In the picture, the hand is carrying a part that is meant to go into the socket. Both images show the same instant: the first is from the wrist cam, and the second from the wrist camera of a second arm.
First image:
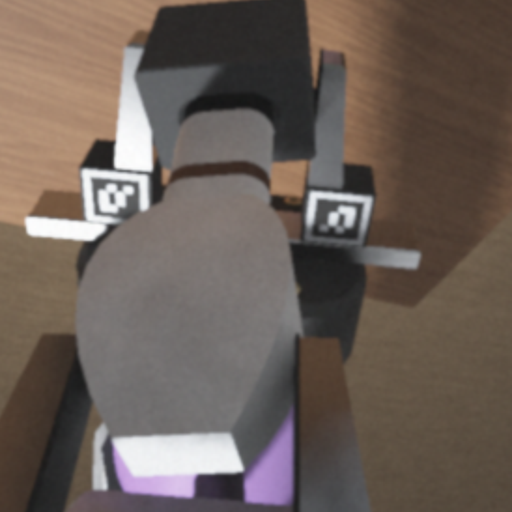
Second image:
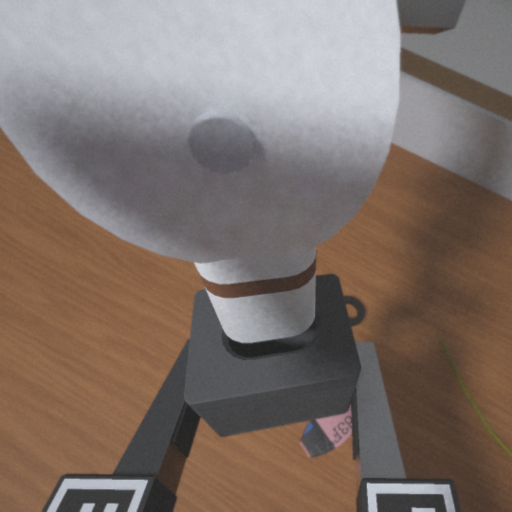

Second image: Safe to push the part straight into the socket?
Yes. It's lined up and straight, so push it straight in.
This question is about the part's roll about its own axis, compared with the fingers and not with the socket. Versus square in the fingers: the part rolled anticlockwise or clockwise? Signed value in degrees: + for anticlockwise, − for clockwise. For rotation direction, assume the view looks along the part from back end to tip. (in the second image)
+7
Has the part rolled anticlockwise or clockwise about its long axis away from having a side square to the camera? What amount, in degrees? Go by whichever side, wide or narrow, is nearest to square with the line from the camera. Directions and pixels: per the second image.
clockwise, 6°
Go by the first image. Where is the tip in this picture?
[227, 131]
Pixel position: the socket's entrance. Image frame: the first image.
[229, 118]
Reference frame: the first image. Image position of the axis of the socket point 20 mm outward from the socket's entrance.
[219, 185]
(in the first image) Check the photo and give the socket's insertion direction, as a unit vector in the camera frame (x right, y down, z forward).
[0.00, -0.66, 0.75]
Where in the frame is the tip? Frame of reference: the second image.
[270, 317]
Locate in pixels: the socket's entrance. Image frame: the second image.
[272, 328]
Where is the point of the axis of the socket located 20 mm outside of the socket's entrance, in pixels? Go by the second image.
[261, 270]
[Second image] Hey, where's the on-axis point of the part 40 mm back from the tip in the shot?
[233, 130]
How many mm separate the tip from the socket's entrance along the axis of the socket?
4 mm
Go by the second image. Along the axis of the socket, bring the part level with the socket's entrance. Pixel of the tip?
[272, 327]
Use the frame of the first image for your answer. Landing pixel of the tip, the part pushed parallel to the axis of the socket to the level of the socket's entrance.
[229, 118]
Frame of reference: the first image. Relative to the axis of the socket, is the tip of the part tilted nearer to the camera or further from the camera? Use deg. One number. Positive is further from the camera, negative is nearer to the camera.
0
